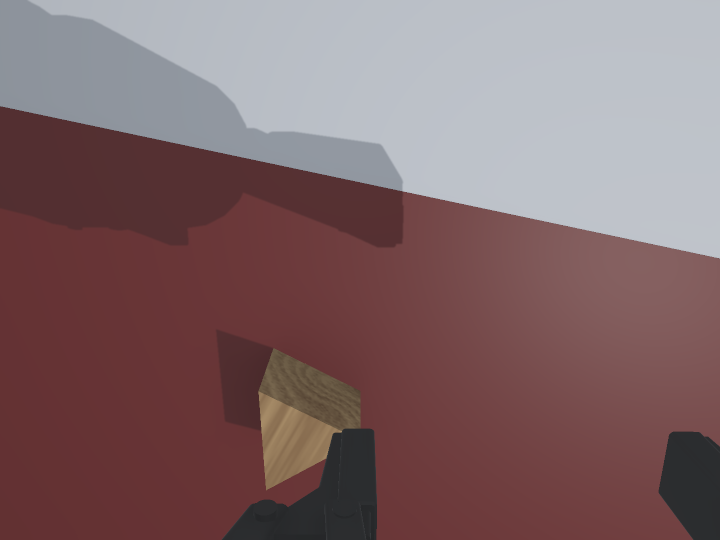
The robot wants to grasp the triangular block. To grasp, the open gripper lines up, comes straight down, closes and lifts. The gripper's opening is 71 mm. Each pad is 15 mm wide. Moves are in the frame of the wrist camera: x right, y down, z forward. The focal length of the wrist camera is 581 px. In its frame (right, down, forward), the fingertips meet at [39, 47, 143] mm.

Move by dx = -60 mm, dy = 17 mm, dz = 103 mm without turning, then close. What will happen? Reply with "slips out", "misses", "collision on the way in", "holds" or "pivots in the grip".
holds

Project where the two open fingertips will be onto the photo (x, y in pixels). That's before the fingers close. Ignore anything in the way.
[226, 419] and [394, 421]
